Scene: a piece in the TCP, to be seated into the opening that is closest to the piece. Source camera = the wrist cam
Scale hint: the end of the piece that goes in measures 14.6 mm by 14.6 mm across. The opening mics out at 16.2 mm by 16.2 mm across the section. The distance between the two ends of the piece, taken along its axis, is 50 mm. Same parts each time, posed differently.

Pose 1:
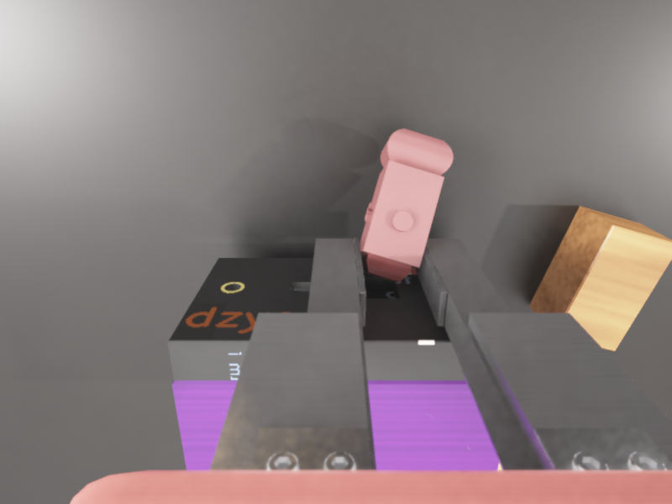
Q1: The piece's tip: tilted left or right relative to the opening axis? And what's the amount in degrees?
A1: 13 degrees left
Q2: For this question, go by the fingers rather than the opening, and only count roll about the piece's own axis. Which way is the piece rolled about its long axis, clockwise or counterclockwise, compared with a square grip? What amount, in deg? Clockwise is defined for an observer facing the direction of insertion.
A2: 4 degrees counterclockwise
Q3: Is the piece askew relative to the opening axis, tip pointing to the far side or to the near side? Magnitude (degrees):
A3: 29 degrees to the near side
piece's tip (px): (381, 277)
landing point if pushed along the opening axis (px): (381, 288)
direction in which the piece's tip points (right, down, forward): [-0.28, 0.96, -0.09]

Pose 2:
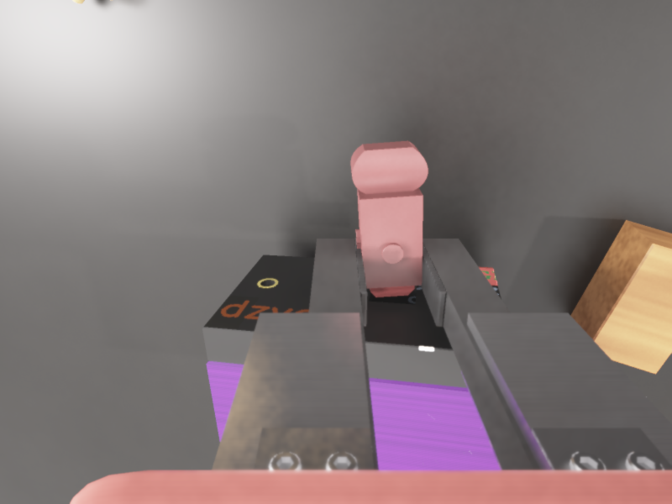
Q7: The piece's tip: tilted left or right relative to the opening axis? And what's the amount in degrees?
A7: 2 degrees right
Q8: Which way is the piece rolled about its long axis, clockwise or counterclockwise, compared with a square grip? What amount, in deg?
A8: 0 degrees
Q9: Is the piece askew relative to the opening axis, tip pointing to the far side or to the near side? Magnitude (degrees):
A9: 2 degrees to the far side
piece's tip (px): (390, 288)
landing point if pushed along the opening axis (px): (390, 298)
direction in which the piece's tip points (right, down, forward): [0.07, 0.90, 0.43]

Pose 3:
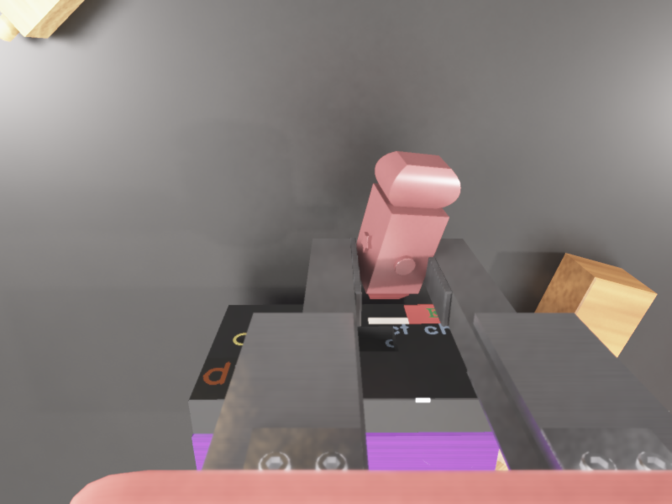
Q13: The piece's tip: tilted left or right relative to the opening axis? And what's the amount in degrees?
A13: 13 degrees left
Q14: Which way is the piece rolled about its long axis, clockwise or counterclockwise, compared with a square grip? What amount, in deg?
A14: 13 degrees counterclockwise
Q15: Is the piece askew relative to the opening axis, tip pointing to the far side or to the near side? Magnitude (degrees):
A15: 11 degrees to the far side
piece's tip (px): (379, 288)
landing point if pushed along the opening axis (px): (377, 336)
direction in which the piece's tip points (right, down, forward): [-0.20, 0.80, 0.56]

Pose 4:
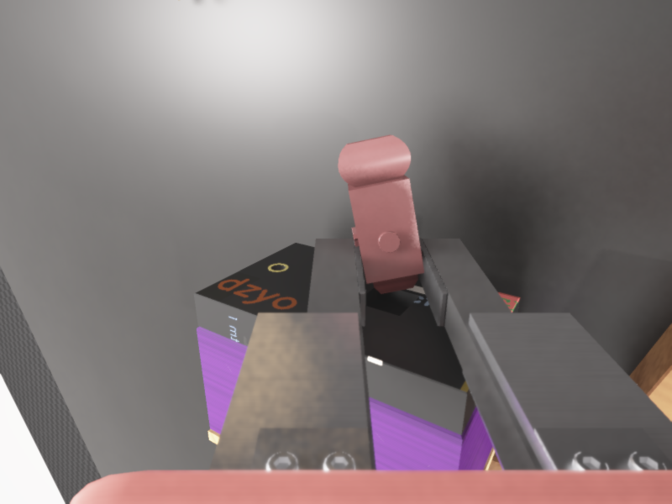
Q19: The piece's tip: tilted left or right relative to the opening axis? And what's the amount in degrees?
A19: 12 degrees right
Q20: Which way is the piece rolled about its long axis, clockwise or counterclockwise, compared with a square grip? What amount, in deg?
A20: 1 degree clockwise
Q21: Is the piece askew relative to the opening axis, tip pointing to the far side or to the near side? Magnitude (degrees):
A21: 6 degrees to the near side
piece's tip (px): (395, 285)
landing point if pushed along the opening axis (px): (394, 293)
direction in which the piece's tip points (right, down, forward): [0.20, 0.95, 0.26]

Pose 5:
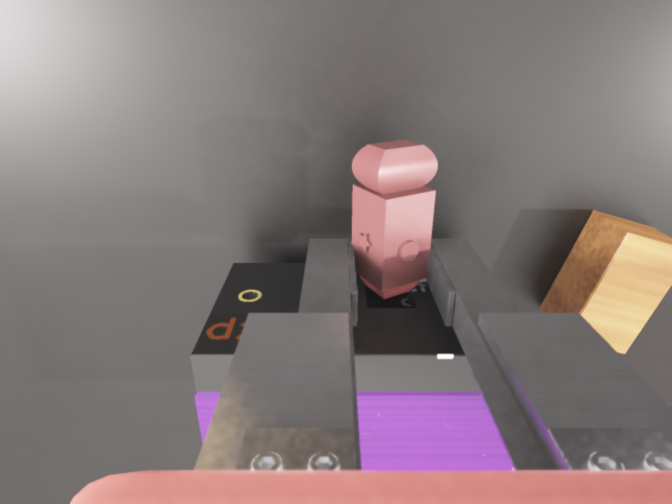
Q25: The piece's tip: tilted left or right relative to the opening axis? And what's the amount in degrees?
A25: 0 degrees
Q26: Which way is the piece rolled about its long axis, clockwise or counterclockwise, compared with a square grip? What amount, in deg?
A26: 30 degrees counterclockwise
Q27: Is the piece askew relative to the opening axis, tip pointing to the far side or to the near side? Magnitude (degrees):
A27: 0 degrees
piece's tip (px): (387, 288)
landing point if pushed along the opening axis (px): (387, 291)
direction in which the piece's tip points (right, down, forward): [0.00, 0.91, 0.42]

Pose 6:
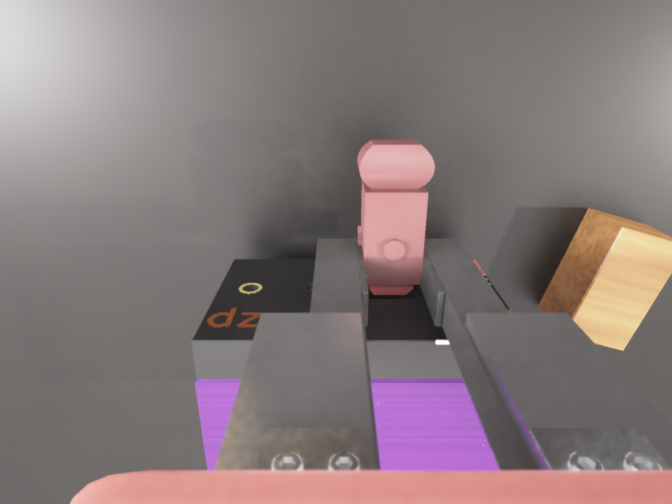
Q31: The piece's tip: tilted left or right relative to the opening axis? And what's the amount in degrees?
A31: 0 degrees
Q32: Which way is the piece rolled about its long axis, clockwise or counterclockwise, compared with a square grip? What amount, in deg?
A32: 0 degrees
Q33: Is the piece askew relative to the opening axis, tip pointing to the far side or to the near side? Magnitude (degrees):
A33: 0 degrees
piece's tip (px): (388, 287)
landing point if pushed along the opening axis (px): (388, 288)
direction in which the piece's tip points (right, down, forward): [0.00, 0.92, 0.38]
